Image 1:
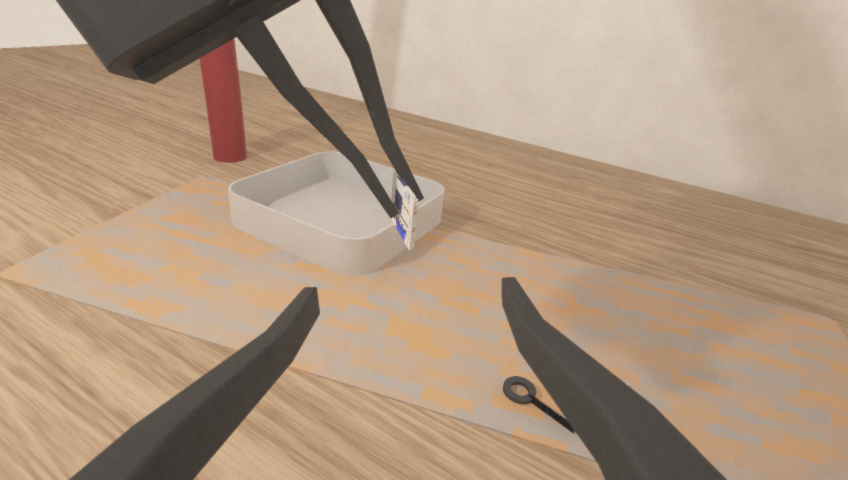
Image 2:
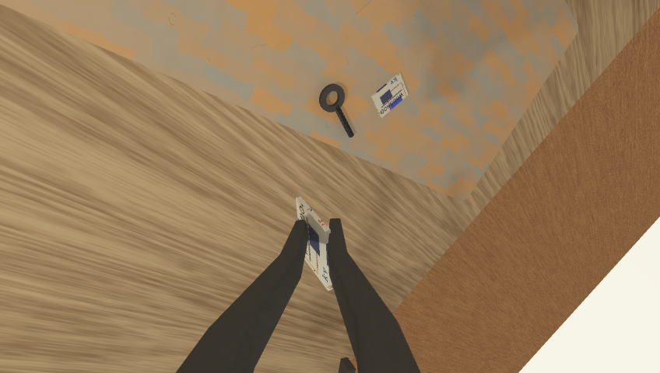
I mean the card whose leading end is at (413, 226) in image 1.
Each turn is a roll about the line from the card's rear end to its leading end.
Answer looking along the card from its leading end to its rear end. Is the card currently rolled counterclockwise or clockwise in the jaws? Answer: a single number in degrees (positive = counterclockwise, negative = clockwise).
-30.4

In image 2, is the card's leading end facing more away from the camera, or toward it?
away
